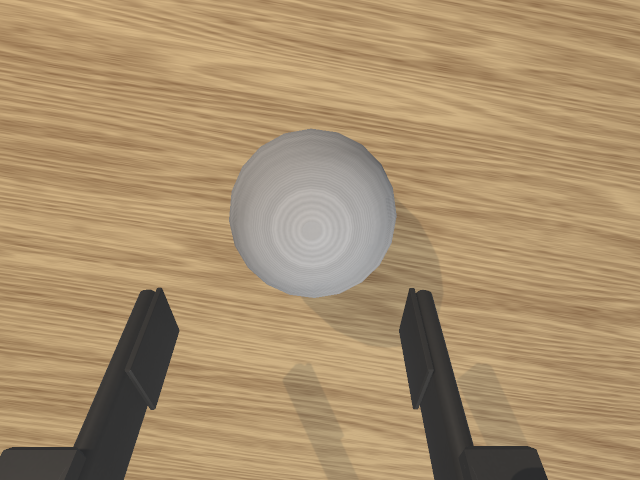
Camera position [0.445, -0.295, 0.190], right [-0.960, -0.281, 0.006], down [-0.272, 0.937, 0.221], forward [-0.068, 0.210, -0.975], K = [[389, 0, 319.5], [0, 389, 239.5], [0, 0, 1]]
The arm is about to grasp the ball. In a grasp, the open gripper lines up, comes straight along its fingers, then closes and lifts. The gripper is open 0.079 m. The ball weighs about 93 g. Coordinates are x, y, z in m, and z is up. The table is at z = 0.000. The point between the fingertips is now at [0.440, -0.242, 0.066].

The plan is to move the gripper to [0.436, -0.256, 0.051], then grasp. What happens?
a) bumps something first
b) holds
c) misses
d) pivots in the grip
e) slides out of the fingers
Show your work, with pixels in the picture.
Open fingertips: [205, 261] and [418, 261]
Their height above the table: 0.051 m
Way in: clear.
The fingers overlap it by 0.010 m from their tips.
They meet a corner or a slope.
That's too steep for friction to hold.
Answer: e

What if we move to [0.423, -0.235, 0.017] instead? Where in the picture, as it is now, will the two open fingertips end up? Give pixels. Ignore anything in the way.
[242, 291] and [410, 291]

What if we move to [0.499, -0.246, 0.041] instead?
[50, 236] and [252, 237]

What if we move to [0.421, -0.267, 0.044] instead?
[254, 241] and [459, 241]
